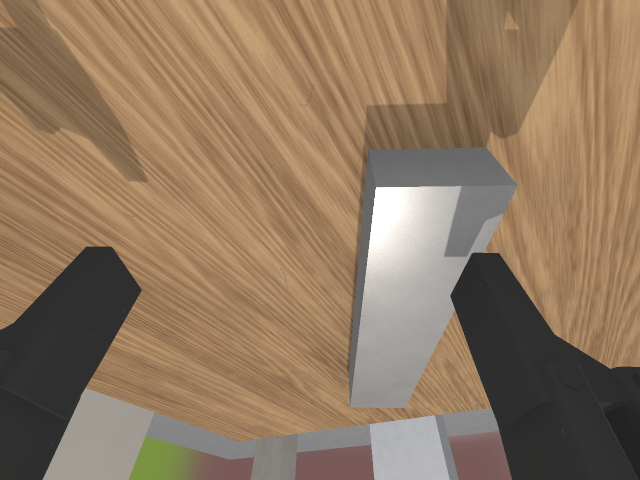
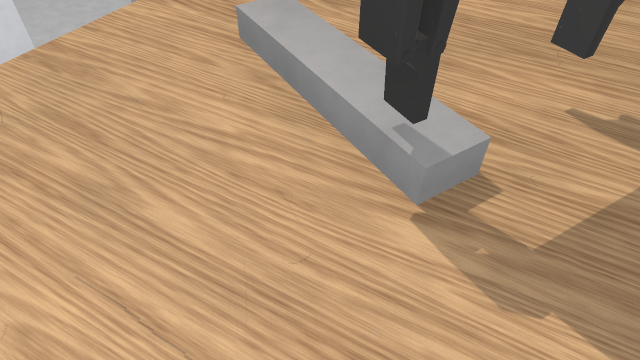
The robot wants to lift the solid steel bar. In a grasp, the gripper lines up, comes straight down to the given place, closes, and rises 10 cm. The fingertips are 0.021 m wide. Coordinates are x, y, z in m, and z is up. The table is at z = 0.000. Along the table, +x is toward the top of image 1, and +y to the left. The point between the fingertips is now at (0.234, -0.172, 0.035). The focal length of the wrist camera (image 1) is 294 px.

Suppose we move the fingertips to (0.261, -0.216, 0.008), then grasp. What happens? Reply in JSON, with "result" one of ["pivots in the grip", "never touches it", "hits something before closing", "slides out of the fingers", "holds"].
{"result": "pivots in the grip"}
